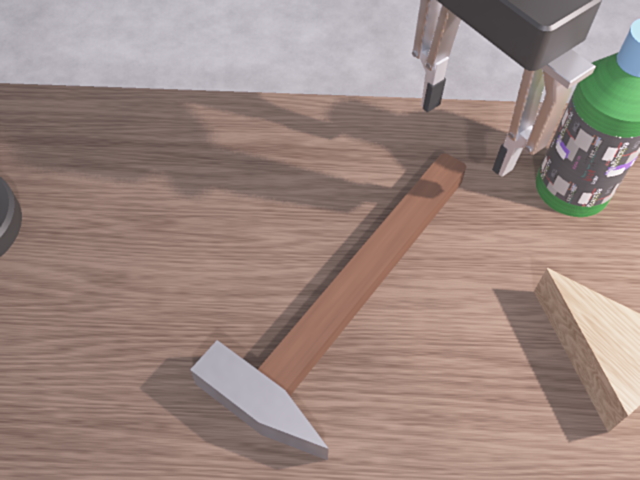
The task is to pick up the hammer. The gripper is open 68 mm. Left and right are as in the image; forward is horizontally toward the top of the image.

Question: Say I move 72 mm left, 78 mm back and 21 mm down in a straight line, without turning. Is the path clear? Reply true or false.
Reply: true
